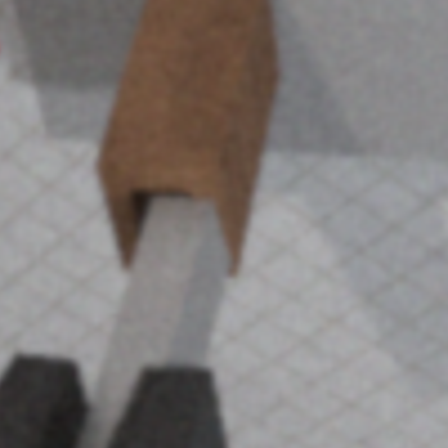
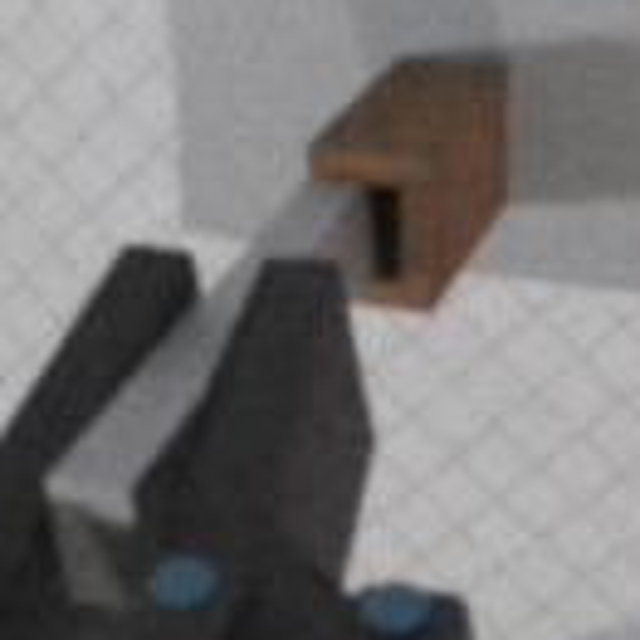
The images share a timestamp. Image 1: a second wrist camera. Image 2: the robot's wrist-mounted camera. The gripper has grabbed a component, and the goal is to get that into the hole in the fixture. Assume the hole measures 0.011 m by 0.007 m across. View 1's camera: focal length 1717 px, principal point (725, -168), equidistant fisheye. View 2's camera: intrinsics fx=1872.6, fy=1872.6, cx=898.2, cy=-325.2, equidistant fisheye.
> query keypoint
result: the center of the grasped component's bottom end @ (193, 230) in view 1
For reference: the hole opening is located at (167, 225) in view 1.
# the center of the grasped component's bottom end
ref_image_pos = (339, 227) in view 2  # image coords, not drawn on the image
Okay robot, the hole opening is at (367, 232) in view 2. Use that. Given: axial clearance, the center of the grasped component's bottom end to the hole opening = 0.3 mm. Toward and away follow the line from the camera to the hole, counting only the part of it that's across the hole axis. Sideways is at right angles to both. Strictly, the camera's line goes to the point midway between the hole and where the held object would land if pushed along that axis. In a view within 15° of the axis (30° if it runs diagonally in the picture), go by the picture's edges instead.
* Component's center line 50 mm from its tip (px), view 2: (168, 452)
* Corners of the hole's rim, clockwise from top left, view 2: (334, 178), (399, 187), (400, 284), (336, 275)
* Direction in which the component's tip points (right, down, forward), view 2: [0.00, -0.09, 1.00]

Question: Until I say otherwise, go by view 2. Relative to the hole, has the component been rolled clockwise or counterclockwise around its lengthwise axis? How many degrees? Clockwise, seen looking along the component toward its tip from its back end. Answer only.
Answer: Counterclockwise, 3.8°
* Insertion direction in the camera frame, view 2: [0.04, -0.08, 1.00]
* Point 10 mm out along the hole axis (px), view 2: (336, 268)
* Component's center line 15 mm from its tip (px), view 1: (162, 339)
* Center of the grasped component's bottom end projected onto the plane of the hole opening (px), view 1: (193, 228)
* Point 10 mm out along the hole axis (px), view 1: (149, 297)

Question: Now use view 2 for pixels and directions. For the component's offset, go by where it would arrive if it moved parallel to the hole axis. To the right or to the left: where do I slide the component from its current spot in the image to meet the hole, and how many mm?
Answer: To the right, 3 mm

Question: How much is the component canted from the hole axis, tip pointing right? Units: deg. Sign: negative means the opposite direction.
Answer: -2.3
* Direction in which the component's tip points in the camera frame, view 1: [0.00, -0.58, 0.82]
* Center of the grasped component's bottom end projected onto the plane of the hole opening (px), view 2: (340, 226)
